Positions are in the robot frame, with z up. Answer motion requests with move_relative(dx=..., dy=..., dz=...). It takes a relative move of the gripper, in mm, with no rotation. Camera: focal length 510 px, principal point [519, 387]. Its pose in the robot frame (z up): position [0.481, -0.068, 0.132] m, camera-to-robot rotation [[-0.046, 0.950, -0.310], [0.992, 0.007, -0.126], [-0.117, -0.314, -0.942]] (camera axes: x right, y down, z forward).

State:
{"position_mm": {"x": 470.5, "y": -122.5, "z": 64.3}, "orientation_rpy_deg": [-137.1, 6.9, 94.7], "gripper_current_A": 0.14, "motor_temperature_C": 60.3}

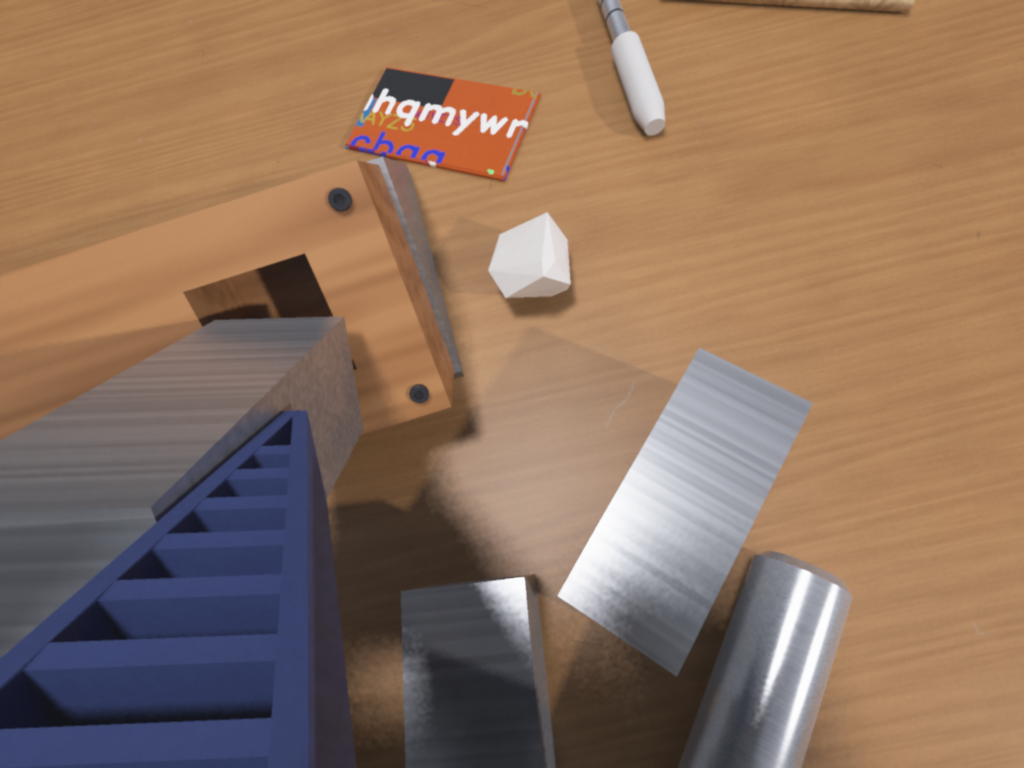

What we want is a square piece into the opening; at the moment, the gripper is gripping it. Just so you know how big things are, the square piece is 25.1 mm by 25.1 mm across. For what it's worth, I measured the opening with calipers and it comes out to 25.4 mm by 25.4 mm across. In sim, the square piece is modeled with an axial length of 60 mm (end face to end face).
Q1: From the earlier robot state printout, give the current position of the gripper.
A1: {"x": 470.5, "y": -122.5, "z": 64.3}
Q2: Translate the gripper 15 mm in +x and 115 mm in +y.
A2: move_relative(dx=15.0, dy=115.0, dz=0.0)
